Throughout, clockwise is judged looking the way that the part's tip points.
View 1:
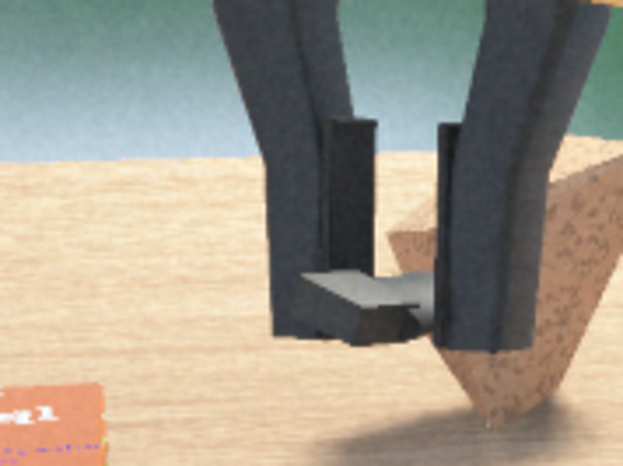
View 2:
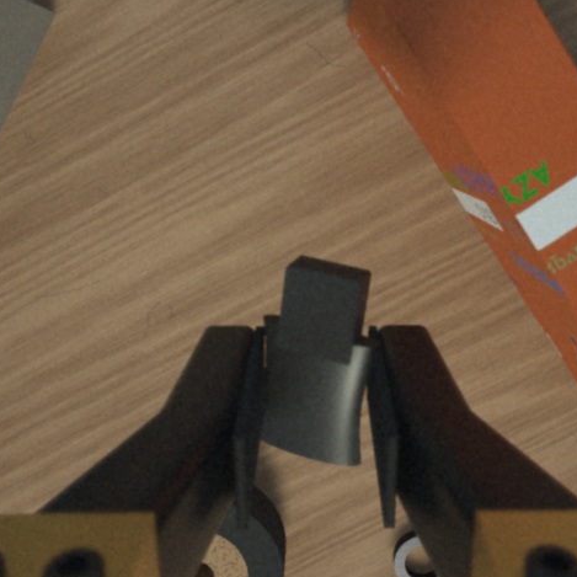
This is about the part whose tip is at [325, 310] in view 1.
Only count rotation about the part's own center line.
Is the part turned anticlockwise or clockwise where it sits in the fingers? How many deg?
anticlockwise, 19°
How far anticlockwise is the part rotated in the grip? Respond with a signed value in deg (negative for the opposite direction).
19
